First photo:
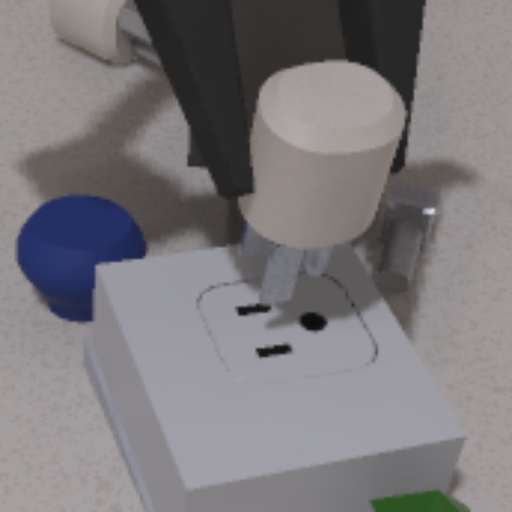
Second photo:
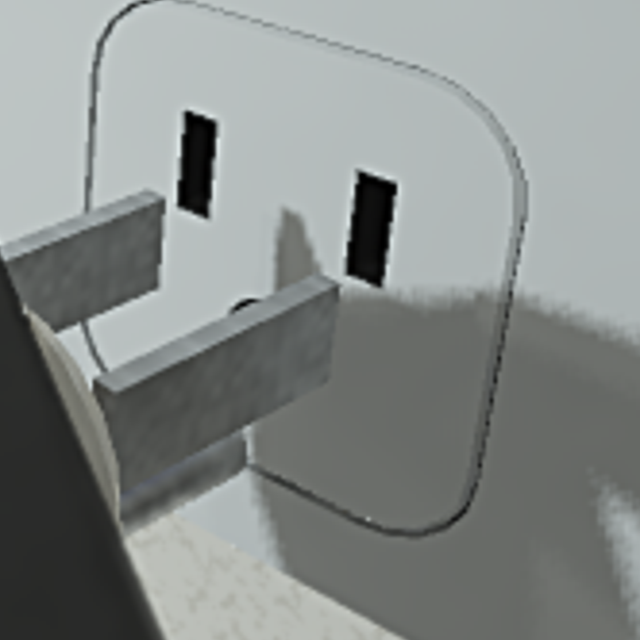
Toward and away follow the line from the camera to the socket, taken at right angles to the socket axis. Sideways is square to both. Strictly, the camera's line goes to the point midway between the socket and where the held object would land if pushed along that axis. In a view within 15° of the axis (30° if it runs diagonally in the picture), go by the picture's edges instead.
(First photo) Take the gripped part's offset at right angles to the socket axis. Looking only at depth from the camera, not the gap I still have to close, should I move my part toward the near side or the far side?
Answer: Toward the near side.

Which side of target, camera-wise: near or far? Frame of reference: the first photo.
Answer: Far.

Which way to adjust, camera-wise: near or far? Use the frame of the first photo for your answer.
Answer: Near.

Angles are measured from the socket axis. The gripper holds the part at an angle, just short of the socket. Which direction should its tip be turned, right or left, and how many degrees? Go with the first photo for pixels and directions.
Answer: Right, 3 degrees

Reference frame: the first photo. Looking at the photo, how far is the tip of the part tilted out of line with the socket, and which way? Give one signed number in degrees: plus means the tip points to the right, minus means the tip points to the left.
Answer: -3°

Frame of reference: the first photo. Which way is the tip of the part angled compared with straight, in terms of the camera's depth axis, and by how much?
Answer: Away from the camera, 8°

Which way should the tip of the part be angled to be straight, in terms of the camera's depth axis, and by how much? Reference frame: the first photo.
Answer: Toward the camera, 8°

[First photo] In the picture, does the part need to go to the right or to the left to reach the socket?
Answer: It needs to go to the right.

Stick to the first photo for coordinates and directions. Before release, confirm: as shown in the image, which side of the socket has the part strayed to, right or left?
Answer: Left
